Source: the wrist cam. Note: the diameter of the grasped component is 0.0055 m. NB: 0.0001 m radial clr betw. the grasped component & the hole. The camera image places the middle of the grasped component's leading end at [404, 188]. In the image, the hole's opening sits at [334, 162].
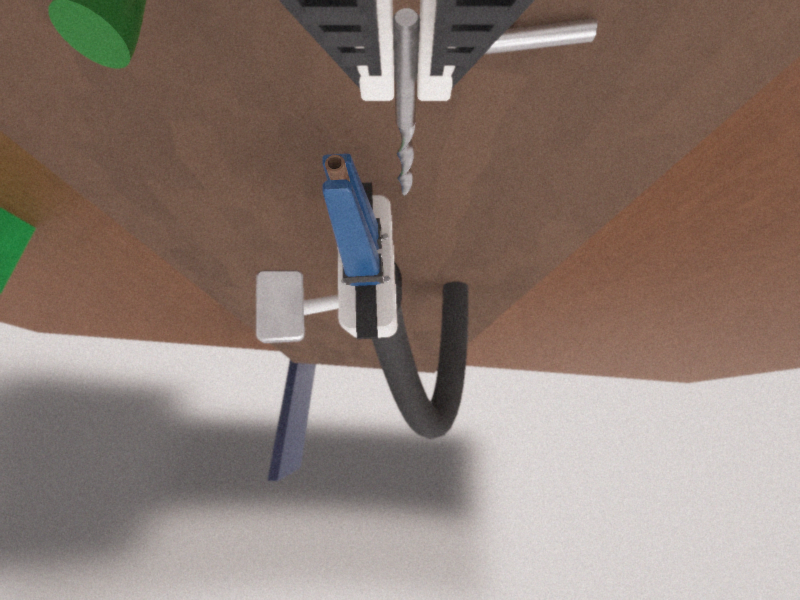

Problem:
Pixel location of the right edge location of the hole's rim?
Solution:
[341, 161]
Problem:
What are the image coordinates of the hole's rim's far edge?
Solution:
[333, 156]
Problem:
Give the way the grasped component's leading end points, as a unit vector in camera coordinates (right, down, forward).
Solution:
[0.01, 0.21, 0.98]
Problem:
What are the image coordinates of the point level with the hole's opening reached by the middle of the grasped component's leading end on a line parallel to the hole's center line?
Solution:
[404, 199]
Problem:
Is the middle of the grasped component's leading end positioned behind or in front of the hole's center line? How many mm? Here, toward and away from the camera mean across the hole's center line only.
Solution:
In front, 21.9 mm
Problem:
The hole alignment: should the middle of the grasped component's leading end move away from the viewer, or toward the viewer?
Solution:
Away
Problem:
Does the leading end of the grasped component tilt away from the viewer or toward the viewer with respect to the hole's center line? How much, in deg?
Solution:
Away, 0.4 degrees
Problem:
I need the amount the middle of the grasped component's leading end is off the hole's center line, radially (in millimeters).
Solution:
33.7 mm
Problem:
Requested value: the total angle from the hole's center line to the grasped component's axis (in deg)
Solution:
0.4 degrees
